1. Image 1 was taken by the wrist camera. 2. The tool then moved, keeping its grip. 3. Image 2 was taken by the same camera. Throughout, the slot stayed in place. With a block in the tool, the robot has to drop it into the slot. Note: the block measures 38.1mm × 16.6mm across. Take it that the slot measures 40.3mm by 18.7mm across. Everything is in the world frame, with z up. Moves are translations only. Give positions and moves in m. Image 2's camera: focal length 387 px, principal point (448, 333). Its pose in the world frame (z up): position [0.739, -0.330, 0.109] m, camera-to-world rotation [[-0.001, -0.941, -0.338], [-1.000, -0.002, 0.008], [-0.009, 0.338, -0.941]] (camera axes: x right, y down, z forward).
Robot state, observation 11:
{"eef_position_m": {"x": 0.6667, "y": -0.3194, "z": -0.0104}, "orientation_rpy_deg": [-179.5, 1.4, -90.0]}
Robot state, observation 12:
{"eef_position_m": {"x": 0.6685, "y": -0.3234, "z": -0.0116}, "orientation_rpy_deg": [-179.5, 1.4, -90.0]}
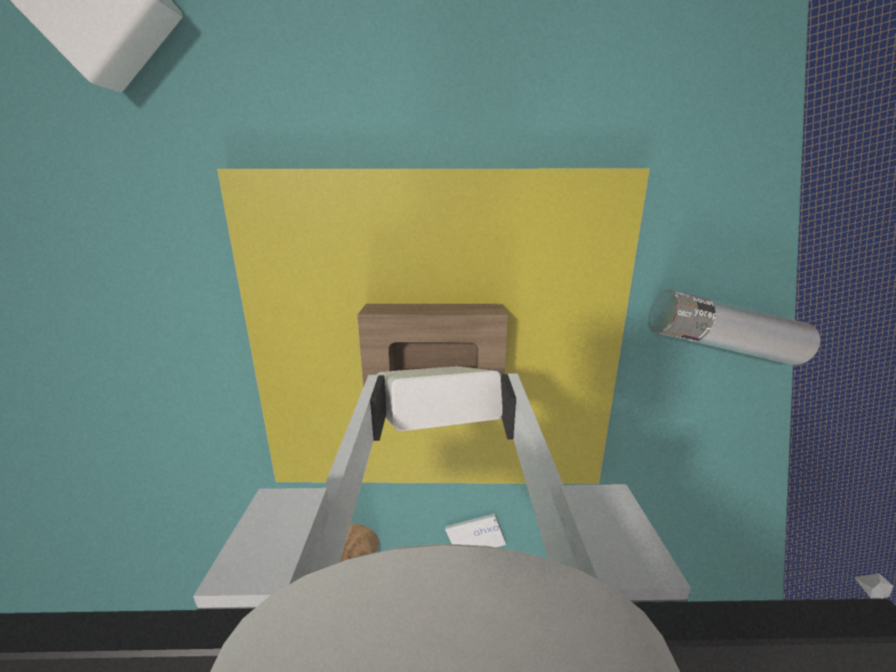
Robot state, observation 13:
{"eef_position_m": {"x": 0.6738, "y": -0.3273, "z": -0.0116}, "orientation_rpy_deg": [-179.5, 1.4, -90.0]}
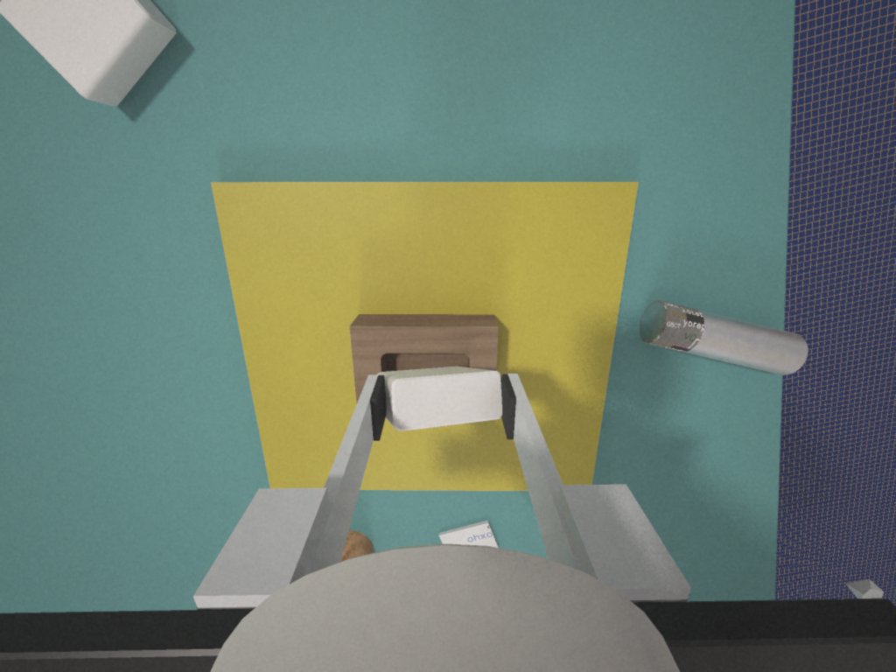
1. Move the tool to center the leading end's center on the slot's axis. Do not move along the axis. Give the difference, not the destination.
{"x": 0.0022, "y": -0.0012, "z": 0.0000}
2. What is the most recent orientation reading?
[-179.5, 1.4, -90.0]
